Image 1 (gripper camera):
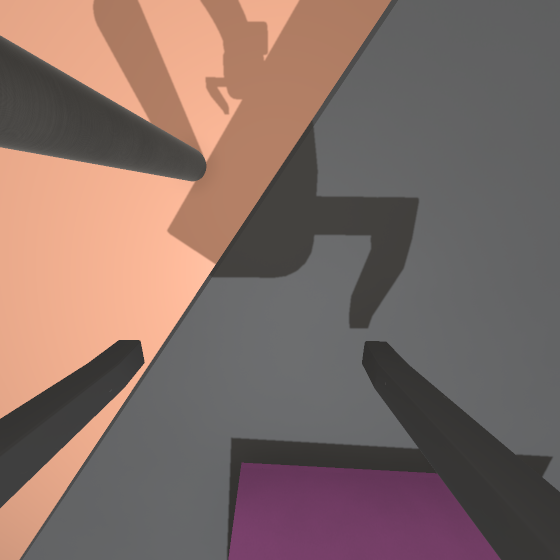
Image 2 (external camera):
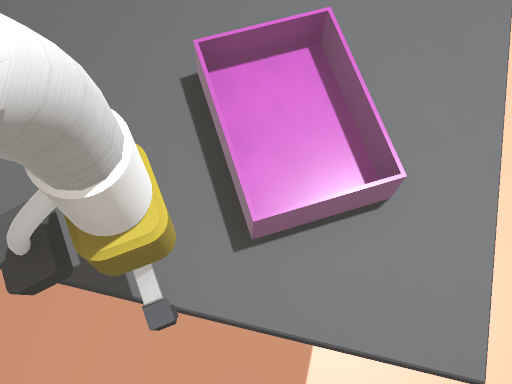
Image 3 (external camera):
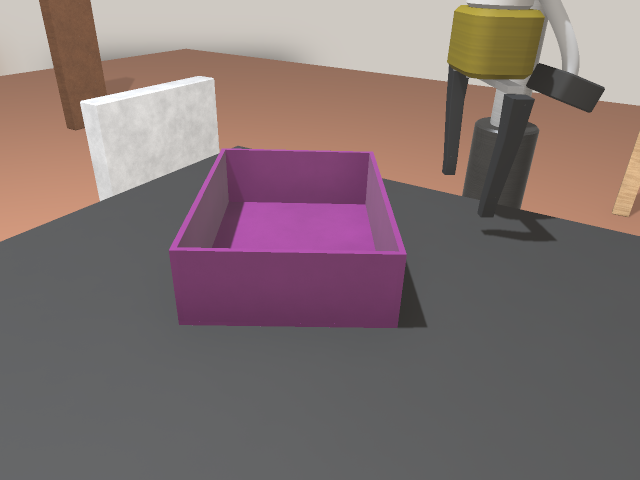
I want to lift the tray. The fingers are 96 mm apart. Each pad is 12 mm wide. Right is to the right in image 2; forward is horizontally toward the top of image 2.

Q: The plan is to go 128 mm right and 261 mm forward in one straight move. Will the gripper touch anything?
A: Yes
